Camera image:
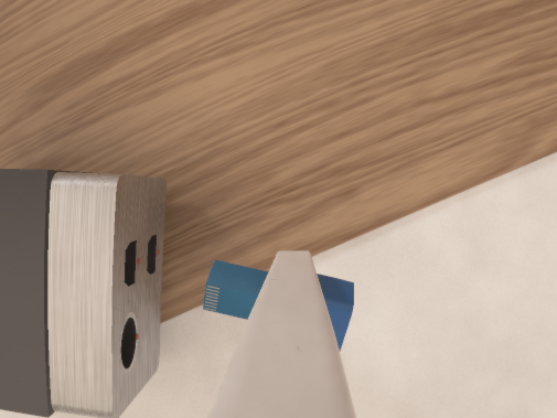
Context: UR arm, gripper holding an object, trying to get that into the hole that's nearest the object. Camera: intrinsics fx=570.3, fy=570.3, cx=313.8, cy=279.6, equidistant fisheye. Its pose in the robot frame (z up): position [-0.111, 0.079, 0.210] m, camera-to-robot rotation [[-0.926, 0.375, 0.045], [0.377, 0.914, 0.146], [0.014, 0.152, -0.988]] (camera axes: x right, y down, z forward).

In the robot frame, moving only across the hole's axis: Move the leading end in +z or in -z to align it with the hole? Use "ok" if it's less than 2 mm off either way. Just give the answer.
-z
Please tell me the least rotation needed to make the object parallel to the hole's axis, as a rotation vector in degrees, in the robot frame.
[0, 0, 8]
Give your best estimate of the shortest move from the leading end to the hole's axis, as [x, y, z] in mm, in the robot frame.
[-2.0, -3.9, -3.4]
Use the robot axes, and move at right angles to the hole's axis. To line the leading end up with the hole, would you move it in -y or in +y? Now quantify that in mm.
-y, 4 mm
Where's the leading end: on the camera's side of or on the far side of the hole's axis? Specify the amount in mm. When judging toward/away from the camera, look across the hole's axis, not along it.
Camera's side, 3 mm
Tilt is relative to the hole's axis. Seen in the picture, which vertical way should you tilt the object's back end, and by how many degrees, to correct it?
Up, 8.3°
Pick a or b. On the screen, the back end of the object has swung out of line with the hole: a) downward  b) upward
a
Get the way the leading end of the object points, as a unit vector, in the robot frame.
[0.82, -0.58, 0.01]
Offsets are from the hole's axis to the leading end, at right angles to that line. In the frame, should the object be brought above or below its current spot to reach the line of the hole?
Above
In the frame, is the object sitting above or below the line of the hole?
Below
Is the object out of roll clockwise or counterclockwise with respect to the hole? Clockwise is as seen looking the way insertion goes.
Counterclockwise
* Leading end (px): (208, 286)
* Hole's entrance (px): (130, 264)
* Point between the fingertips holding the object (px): (294, 290)
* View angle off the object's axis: 83.0 deg
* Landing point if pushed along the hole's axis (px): (126, 280)
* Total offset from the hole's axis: 6 mm
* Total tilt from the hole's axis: 8.5 deg
